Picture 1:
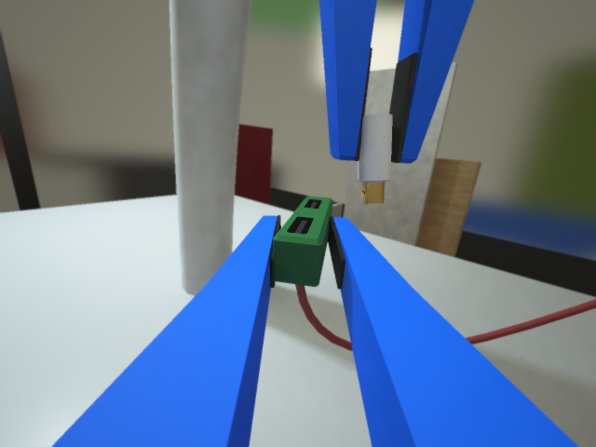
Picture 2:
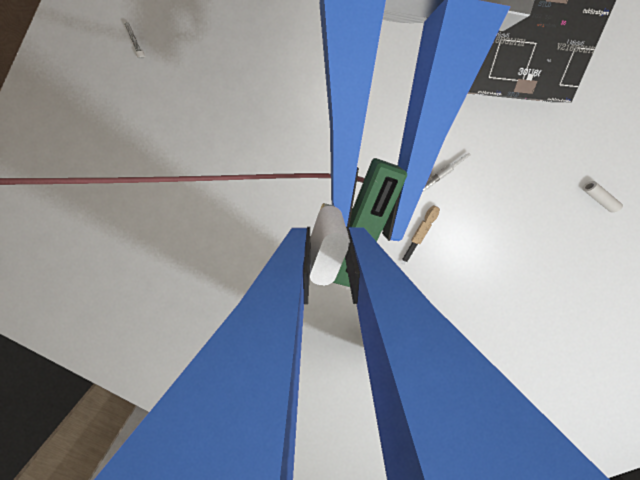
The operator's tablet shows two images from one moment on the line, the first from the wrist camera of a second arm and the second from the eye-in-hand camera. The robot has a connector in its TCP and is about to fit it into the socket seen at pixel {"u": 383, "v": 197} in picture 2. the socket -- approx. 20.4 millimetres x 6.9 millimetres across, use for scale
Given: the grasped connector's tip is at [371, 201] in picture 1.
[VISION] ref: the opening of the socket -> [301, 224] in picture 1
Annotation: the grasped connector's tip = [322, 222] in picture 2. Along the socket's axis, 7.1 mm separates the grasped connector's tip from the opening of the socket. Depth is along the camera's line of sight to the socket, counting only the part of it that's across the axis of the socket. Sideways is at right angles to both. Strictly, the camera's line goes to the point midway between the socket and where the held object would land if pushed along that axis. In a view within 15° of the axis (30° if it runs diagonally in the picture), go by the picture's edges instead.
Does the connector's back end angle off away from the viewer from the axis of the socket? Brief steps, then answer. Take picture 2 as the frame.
If it were straight, the connector would be seen about 23° from end-on
It's seen about 30° from end-on
Its back end leans 30 - 23 = 7° away from the viewer, so its tip points toward the viewer
Answer: yes
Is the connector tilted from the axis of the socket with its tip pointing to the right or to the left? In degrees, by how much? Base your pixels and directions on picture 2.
left, 1°
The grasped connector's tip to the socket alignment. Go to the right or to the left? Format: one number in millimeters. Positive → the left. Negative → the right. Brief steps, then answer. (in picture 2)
Tip at [322, 222], socket at [383, 197]
Gap along the axis ≈ 7.1 mm
Pushed straight in, it lands at [322, 216]
Its miss has a component of 64.5 px to the left
Scale that way ≈ 2.01 px/mm
Offset = 64.5 / 2.01 = 32.1 mm
Answer: -32.1
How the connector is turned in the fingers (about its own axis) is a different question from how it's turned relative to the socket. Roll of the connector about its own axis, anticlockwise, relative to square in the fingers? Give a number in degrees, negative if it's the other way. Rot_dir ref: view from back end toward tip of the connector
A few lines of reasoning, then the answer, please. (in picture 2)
Across its tip, its midline runs from [316, 220] to [329, 223]
Square in the fingers, that would run from [315, 222] to [329, 222]
So it's rolled about 17° clockwise
Answer: -17
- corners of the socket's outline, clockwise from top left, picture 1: [297, 216], [314, 218], [306, 234], [285, 232]
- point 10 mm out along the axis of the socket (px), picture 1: [302, 197]
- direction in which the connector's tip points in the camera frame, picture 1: [0.03, 0.98, 0.19]
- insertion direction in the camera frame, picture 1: [-0.05, 0.95, 0.29]
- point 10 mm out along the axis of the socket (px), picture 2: [388, 203]
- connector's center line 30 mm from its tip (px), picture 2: [329, 259]
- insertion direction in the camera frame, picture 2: [-0.01, -0.44, 0.90]
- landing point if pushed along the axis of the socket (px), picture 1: [369, 217]
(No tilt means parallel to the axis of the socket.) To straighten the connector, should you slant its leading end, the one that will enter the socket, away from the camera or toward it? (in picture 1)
away
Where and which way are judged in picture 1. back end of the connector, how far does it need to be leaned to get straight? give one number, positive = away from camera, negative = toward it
-5°
